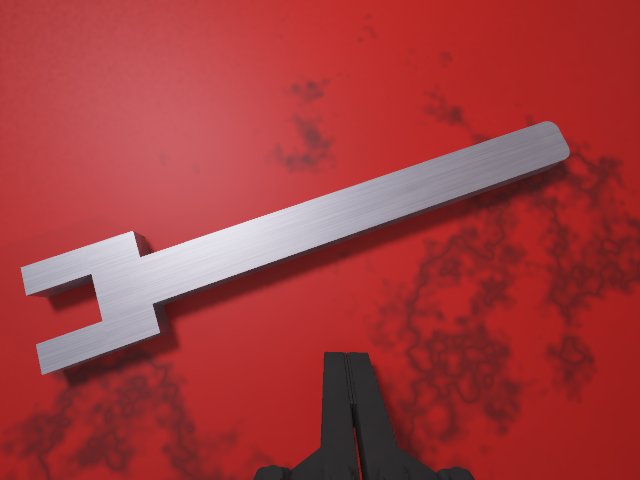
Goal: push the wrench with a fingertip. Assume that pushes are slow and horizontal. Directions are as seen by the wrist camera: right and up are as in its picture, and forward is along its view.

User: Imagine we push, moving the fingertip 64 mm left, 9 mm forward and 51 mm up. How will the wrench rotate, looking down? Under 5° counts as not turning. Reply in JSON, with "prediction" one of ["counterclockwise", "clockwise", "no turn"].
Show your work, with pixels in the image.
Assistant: The push goes from (345, 362) to (178, 223).
In the image, it goes mostly left.
The center of mass is at (293, 233).
The push's line passes below the center of mass.
Pushing left, below the center of mass, turns it clockwise.
Answer: {"prediction": "clockwise"}

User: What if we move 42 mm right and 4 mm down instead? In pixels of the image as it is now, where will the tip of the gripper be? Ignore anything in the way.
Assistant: (460, 372)

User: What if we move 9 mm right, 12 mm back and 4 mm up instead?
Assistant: (375, 364)
